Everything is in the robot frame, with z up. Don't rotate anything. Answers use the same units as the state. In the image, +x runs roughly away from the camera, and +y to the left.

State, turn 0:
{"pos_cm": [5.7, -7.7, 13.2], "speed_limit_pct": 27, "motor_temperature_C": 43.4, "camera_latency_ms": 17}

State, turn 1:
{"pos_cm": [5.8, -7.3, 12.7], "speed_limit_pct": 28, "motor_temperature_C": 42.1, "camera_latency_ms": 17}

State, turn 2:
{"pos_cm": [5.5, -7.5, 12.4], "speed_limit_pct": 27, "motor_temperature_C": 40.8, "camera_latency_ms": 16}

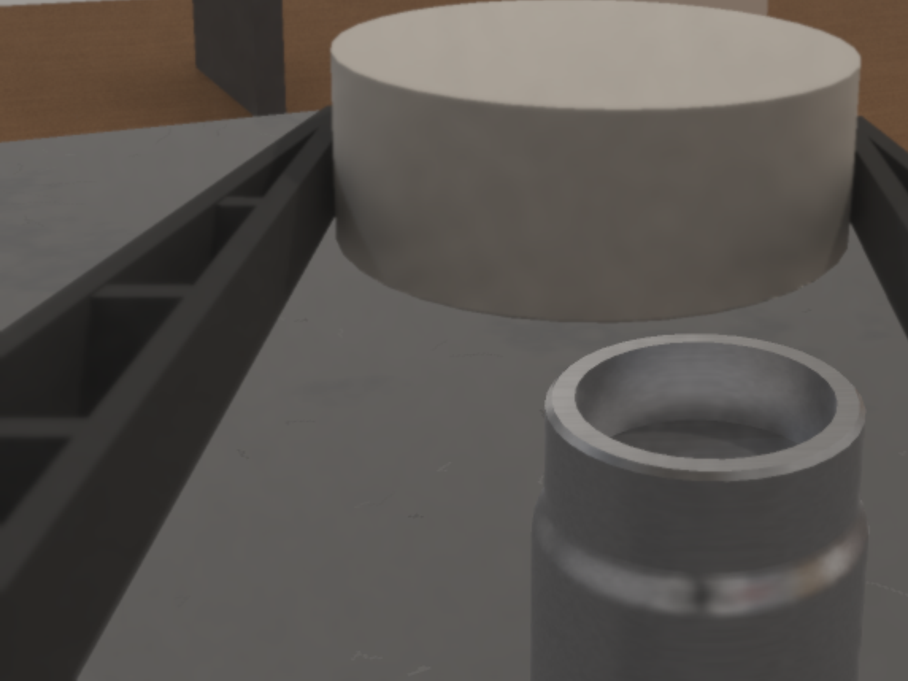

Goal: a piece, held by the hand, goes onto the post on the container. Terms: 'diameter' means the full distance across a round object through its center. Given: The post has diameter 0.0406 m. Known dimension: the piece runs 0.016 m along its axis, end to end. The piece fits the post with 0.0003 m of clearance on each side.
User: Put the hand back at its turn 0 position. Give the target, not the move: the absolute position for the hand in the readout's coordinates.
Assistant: [5.7, -7.7, 13.2]

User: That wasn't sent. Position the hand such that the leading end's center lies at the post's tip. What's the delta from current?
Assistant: [4.4, -1.5, -3.8]

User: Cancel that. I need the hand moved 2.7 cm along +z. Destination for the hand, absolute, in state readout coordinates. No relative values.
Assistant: [5.5, -7.5, 15.1]

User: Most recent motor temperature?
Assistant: 40.8 C
